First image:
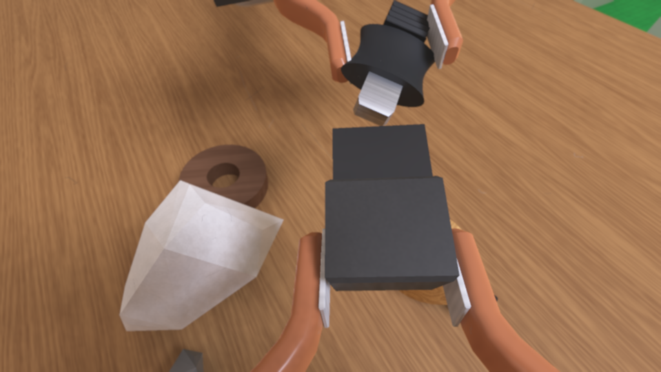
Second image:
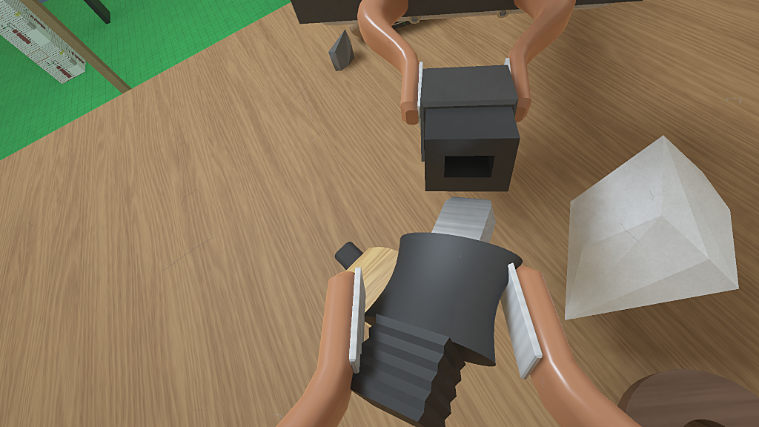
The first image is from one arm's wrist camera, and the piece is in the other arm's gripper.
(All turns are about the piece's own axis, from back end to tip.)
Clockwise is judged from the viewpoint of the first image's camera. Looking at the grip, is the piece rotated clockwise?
yes
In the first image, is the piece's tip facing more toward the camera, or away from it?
toward
